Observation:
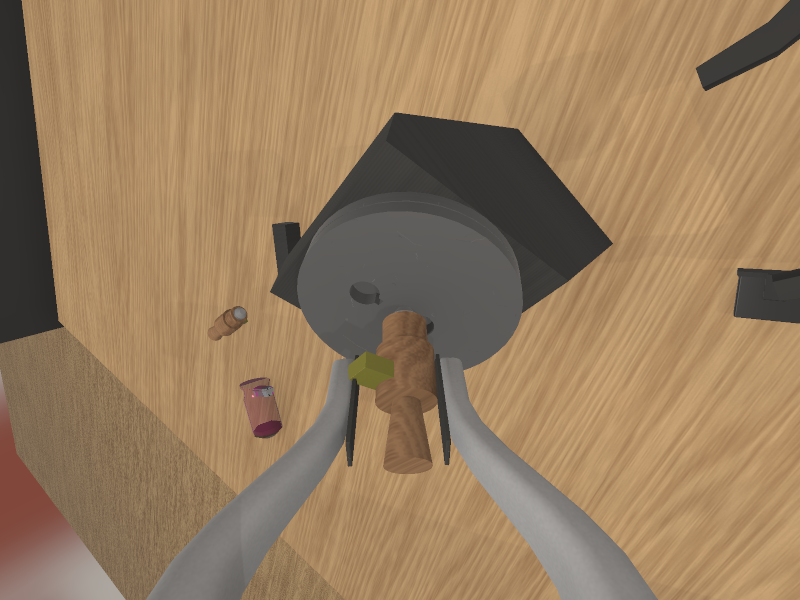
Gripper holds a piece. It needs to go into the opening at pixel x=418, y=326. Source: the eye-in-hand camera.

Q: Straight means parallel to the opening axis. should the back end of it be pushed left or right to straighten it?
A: left

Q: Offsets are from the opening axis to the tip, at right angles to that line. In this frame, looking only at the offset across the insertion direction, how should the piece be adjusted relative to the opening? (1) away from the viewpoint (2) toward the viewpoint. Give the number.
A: 1

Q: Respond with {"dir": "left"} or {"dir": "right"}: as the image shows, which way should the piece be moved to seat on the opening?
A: {"dir": "right"}

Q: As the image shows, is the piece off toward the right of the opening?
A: No

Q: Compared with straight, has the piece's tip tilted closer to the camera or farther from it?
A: Closer to the camera.

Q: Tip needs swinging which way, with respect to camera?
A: Away from the camera.
